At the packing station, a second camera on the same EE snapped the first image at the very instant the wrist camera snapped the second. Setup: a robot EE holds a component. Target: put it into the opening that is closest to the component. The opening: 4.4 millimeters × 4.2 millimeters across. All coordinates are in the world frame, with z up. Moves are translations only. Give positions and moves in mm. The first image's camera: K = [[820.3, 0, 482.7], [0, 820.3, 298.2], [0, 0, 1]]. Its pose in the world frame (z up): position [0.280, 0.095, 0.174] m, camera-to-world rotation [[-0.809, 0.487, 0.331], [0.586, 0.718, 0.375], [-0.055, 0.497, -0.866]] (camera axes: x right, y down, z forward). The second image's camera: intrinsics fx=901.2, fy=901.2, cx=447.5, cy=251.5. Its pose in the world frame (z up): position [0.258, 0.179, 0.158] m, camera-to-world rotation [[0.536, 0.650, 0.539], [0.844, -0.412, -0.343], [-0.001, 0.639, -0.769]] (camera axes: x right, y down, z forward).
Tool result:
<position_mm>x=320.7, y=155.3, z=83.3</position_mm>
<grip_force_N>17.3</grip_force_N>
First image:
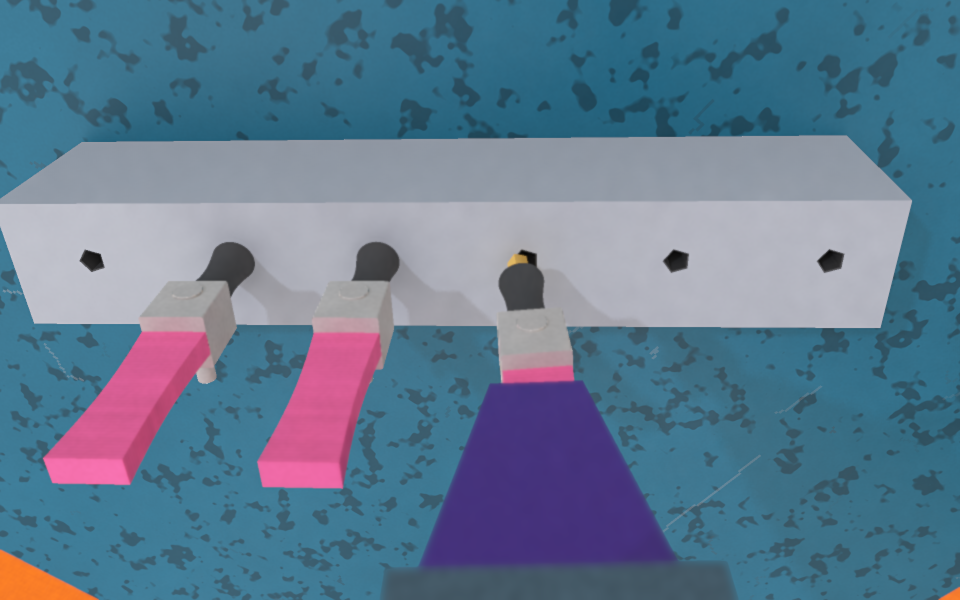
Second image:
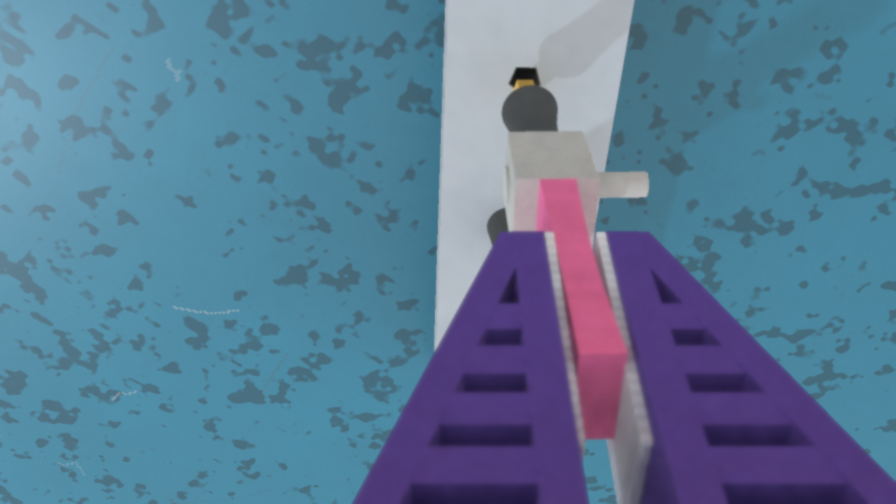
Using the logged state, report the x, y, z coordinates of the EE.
x=320.7, y=155.3, z=83.3
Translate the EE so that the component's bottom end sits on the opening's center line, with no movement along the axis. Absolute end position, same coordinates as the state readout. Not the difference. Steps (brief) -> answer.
Now at x=320.7, y=155.3, z=83.3
Move by x=-1.2, y=0.8, z=0.0
x: 320.7 - 1.2 = 319.5
y: 155.3 + 0.8 = 156.1
z: 83.3 + 0.0 = 83.3
So: x=319.5, y=156.1, z=83.3
